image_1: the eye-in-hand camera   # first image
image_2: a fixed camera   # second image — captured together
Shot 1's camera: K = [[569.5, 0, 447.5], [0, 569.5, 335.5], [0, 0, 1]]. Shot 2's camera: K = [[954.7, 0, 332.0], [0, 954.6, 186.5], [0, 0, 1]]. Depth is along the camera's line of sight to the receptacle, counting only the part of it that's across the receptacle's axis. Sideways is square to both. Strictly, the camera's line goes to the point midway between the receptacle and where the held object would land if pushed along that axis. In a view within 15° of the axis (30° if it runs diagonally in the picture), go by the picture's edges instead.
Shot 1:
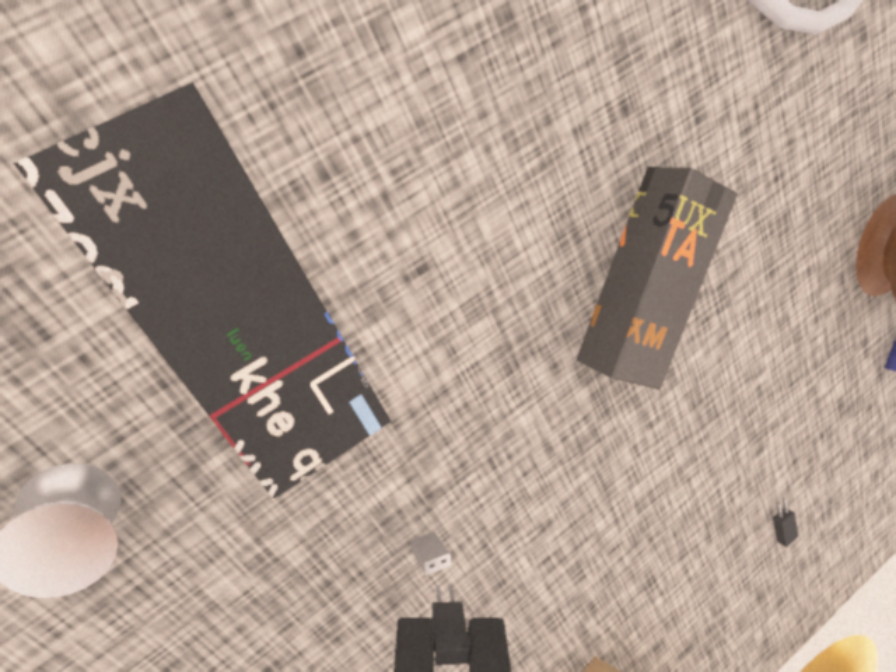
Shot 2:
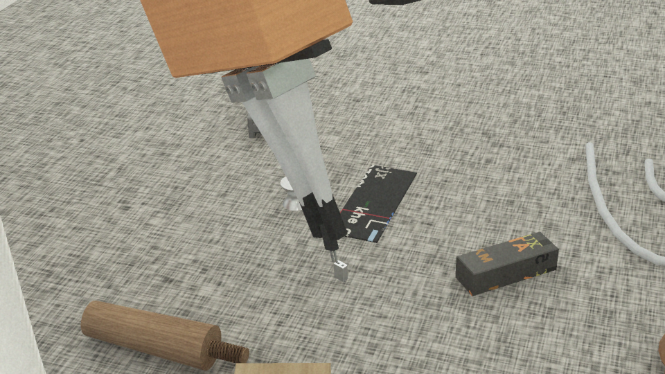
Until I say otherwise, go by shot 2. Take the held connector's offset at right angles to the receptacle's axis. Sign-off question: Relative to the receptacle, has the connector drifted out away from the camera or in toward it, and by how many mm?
In toward the camera, 3 mm
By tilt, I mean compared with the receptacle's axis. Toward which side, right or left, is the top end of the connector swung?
left
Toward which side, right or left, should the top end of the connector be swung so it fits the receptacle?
right
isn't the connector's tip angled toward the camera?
yes
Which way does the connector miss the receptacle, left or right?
left
